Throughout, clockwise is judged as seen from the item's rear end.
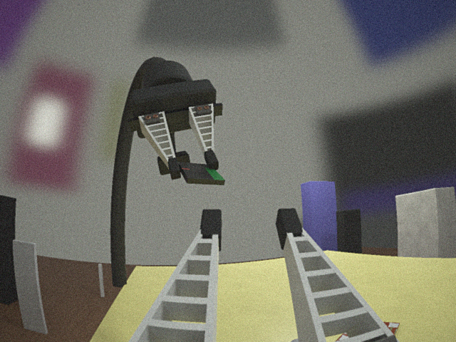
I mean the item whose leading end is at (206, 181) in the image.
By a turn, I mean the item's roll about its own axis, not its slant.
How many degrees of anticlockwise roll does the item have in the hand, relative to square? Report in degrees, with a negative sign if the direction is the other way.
18
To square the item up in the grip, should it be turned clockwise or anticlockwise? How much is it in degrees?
Clockwise, 18 deg
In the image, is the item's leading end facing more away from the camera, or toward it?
Toward
